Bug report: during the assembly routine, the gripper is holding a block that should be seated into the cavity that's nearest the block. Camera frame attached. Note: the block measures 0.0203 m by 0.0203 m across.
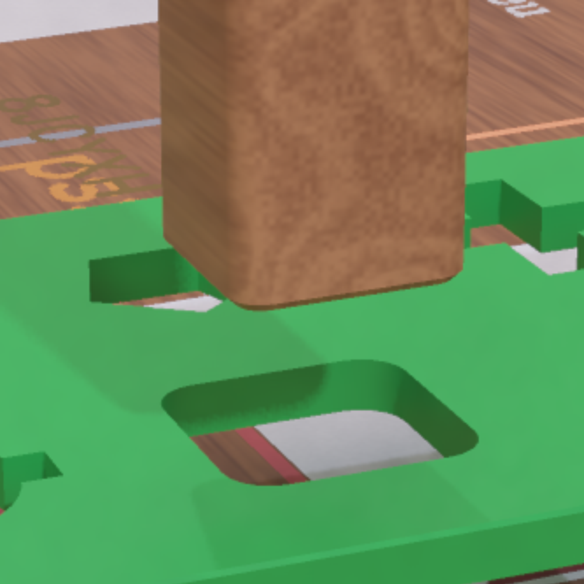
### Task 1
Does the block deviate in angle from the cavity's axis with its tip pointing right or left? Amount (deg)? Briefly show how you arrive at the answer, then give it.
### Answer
Tip at (310, 259)
20 mm back along its center line: (310, 24)
If it were straight, that would be at (310, 24)
The difference has a component of 0.0 px right
At about 12.59 px/mm, that's 0.0 / 12.59 = 0.0 mm
Its tail end leans asin(0.0 / 20) = 0° that way
Answer: 0 degrees

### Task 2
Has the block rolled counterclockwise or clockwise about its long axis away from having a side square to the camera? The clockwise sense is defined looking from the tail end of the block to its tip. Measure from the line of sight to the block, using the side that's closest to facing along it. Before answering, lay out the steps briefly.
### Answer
Across its tip, its midline runs from (204, 275) to (414, 244)
Square to the camera, that would run from (197, 260) to (424, 259)
So it's rolled about 22° counterclockwise
Answer: counterclockwise

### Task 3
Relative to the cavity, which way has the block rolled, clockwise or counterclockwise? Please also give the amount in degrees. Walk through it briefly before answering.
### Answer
Across its tip, its midline runs from (204, 275) to (414, 244)
Matched to the cavity, that would run from (204, 275) to (414, 244)
So it's rolled about 0°
Answer: 0 degrees

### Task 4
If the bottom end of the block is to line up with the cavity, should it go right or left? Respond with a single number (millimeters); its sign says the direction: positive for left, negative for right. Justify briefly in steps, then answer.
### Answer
Tip at (310, 259), cavity at (317, 419)
Gap along the axis ≈ 16.9 mm
Pushed straight in, it lands at (310, 447)
Its miss has a component of 6.7 px left
Scale that way ≈ 11.71 px/mm
Offset = 6.7 / 11.71 = 0.6 mm
Answer: -0.6

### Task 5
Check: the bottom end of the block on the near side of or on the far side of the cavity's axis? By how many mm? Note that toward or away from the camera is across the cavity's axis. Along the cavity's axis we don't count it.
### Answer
5.9 mm to the near side
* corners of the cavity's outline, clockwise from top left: (147, 392), (386, 353), (496, 449), (240, 492)
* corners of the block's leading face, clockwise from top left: (166, 239), (370, 209), (461, 281), (245, 314)
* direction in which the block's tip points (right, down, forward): [0.04, 0.90, 0.43]
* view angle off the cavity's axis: 67 degrees
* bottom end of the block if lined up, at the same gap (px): (317, 235)
